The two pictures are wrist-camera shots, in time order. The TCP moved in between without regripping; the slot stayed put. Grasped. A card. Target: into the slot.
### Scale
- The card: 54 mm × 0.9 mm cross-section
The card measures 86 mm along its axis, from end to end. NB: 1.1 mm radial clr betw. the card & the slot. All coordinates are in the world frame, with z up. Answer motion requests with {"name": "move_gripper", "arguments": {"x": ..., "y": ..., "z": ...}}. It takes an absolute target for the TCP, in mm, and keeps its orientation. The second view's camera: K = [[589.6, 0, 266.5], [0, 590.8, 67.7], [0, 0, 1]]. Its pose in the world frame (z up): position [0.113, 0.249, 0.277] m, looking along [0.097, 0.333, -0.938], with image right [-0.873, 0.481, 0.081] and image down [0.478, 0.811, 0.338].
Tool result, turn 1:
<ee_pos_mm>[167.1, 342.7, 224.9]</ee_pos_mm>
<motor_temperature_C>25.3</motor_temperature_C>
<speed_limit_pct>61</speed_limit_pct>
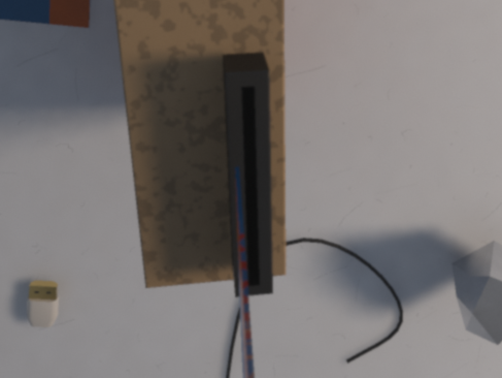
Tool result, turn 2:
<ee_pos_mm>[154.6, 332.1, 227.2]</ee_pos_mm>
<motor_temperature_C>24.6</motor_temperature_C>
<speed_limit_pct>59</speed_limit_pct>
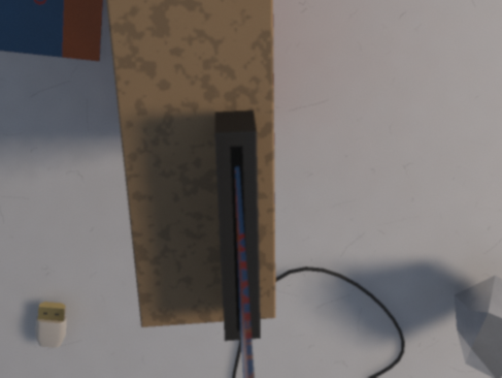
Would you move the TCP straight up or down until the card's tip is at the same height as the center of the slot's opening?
{"name": "move_gripper", "arguments": {"x": 154.6, "y": 332.1, "z": 218.2}}
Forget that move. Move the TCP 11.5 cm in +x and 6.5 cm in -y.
{"name": "move_gripper", "arguments": {"x": 269.6, "y": 267.1, "z": 227.2}}
